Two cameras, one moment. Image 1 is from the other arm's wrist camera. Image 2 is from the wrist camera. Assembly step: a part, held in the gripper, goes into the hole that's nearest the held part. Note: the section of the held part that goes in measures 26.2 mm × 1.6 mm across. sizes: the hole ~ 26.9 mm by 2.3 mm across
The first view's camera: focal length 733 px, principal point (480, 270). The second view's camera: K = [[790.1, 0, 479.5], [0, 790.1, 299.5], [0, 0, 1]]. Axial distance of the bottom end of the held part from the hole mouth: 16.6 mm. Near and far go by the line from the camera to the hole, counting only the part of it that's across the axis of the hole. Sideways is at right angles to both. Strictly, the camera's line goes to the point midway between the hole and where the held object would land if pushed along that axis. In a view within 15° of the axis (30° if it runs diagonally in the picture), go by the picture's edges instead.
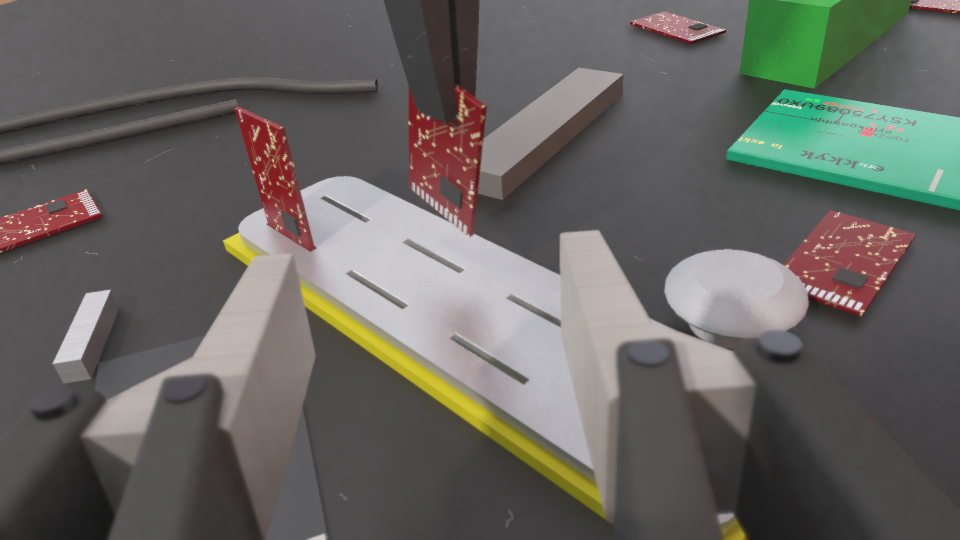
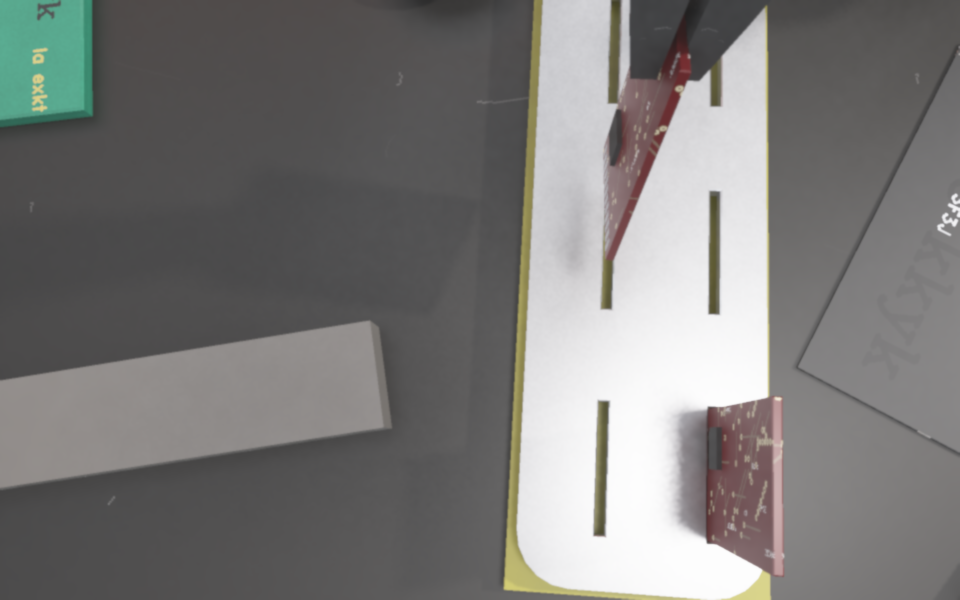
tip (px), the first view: (440, 211)
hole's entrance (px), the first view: (432, 254)
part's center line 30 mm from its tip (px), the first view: (444, 135)
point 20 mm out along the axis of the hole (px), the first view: (424, 199)
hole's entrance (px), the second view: (608, 246)
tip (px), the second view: (608, 203)
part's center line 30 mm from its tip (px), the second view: (646, 94)
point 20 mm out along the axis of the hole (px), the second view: (618, 220)
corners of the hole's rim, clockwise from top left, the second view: (605, 186), (615, 186), (612, 309), (601, 308)
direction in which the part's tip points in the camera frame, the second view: [-0.07, 0.48, 0.88]
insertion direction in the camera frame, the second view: [0.06, 0.18, 0.98]
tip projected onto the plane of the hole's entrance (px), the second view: (600, 226)
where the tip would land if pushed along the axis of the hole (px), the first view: (446, 257)
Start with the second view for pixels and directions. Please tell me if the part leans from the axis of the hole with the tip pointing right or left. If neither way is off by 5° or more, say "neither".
neither
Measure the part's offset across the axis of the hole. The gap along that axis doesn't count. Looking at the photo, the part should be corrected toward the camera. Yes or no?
Yes
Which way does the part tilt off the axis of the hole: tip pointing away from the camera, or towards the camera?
towards
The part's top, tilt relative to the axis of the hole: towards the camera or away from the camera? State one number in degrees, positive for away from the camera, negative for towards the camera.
20
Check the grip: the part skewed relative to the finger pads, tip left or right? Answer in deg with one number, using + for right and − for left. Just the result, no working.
-5
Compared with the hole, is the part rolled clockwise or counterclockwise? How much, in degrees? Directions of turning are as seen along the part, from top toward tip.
0°
